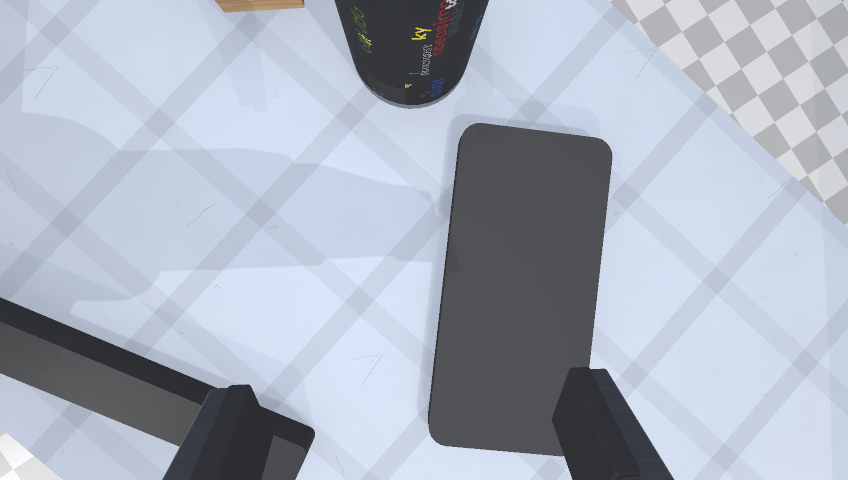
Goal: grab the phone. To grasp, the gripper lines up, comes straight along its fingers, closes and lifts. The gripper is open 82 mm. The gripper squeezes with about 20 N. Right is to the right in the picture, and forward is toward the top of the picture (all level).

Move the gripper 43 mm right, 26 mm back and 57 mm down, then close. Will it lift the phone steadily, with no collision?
Yes

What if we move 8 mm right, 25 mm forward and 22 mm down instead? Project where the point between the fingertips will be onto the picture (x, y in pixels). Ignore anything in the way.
(437, 298)

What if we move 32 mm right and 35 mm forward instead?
(528, 277)

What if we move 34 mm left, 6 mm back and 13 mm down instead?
(303, 404)

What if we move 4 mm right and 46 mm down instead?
(423, 352)
